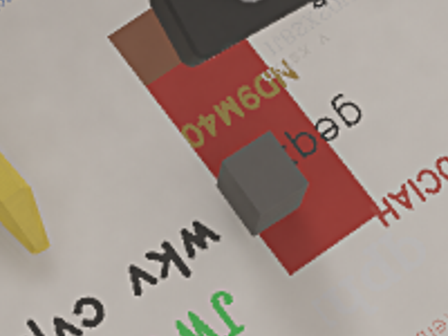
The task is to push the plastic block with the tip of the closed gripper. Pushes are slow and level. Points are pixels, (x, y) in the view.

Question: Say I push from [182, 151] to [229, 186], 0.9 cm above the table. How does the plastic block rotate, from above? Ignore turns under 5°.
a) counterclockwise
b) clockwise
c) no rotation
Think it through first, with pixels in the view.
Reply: In the view, it goes mostly right.
The center of mass is at [261, 184]. Projected to the push's height, it's at [259, 190].
The push's line passes below the center of mass.
Pushing right, below the center of mass, turns it counterclockwise.
Answer: a
